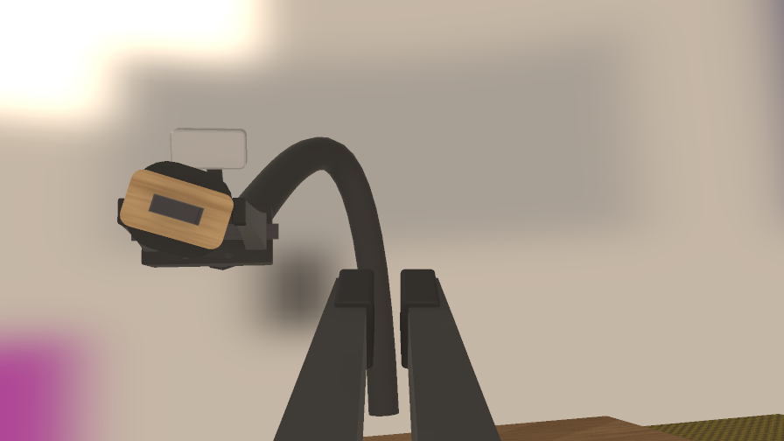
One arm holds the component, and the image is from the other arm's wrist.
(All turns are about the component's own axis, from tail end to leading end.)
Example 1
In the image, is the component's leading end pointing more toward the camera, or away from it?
toward

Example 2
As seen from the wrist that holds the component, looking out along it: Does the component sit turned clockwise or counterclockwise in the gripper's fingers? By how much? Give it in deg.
counterclockwise, 18 degrees

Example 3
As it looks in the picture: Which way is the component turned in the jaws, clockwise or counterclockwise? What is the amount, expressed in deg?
clockwise, 18 degrees

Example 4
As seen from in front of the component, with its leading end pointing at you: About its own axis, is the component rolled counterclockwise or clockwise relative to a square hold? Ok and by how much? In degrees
clockwise, 18 degrees
